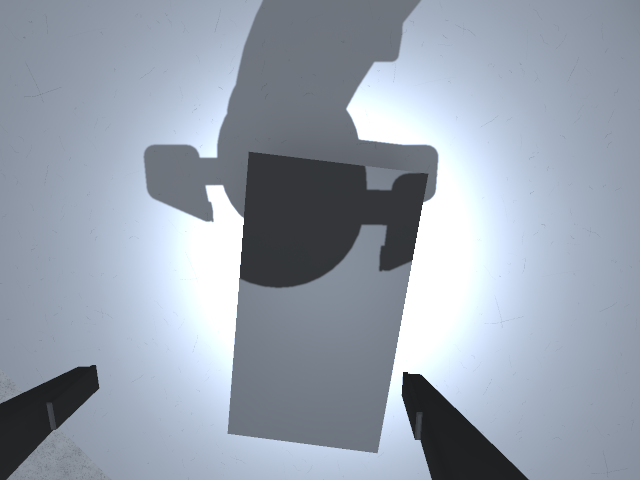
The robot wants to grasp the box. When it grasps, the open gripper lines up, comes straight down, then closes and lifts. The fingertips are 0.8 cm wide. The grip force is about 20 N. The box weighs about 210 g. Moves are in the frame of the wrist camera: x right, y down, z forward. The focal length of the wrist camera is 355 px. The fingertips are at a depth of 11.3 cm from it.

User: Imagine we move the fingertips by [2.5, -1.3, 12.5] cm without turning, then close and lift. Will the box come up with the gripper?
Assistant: Yes.
